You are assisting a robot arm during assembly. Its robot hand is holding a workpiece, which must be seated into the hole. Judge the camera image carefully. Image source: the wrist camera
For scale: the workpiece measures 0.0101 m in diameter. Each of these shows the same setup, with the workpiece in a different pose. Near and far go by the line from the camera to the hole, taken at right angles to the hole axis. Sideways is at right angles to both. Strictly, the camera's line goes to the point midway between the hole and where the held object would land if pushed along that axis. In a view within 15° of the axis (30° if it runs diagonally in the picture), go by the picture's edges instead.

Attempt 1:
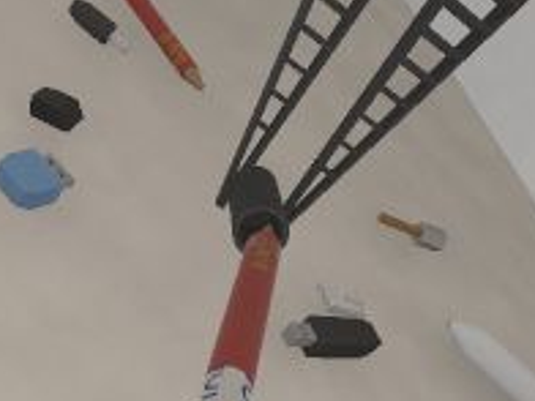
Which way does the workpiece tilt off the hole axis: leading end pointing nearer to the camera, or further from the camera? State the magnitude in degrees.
further, 3.1°

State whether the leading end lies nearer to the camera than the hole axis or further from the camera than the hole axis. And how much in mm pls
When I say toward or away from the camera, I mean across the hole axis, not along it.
nearer, 6 mm

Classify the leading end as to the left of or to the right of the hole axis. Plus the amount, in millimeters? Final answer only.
right, 3 mm
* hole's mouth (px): [261, 233]

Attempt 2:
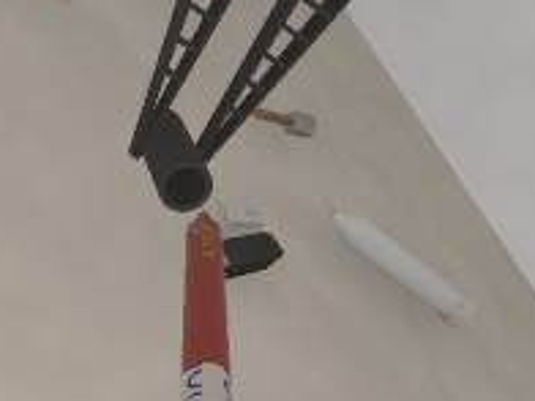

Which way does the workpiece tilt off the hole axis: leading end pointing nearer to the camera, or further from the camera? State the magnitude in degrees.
further, 14.8°

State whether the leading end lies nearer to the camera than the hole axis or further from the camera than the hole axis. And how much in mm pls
nearer, 4 mm

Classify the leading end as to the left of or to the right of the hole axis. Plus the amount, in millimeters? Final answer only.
right, 2 mm
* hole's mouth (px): [186, 187]
